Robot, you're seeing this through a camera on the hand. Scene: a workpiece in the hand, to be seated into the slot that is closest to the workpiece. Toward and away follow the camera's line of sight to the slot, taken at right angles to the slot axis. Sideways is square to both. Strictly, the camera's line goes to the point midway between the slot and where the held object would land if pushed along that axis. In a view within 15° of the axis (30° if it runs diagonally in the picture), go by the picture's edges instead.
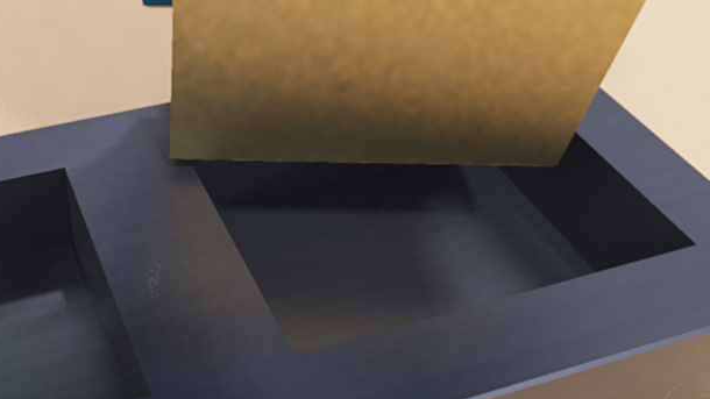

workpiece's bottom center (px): [343, 88]
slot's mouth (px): [422, 190]
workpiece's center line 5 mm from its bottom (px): [354, 44]
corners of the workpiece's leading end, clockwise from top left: [178, 25], [484, 29], [545, 165], [176, 159]
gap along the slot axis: 0.001 m
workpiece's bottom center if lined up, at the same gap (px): [425, 182]
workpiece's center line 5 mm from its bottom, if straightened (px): [354, 44]
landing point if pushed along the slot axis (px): [341, 97]
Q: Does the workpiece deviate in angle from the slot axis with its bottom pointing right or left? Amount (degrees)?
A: 0.0°
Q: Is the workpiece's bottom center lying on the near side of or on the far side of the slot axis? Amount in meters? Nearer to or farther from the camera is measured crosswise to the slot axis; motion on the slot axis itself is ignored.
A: far side, 0.011 m
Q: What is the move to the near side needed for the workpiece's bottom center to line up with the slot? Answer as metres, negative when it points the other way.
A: 0.011
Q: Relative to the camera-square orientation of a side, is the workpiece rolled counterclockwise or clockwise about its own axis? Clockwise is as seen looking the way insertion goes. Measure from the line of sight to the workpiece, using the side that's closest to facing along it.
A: counterclockwise
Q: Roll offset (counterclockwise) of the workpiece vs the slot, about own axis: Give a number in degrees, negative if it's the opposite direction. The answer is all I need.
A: -19.6
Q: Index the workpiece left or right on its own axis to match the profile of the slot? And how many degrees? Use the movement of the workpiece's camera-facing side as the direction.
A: right, 19.6°
